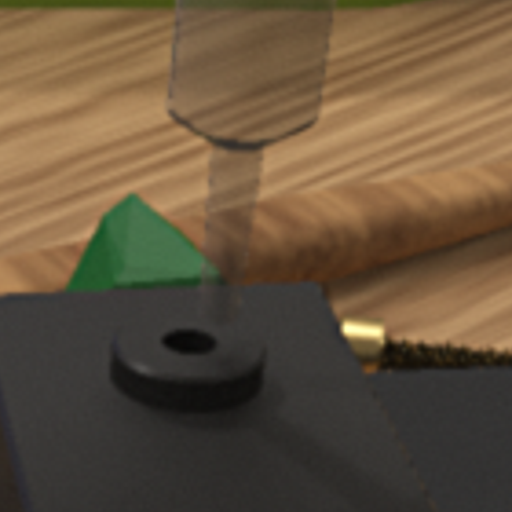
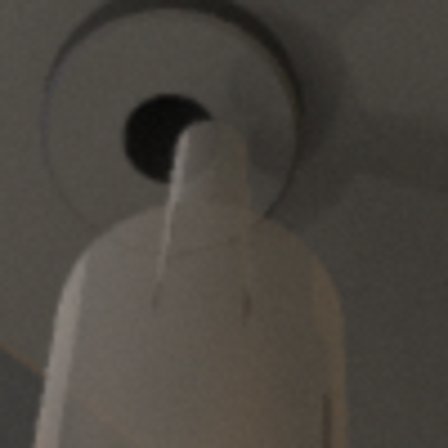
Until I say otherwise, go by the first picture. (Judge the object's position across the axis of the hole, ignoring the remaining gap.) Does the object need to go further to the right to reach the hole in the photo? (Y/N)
N
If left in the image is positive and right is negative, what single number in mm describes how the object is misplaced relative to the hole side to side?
-2.3 mm
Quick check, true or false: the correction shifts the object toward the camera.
False
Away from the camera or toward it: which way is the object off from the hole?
toward
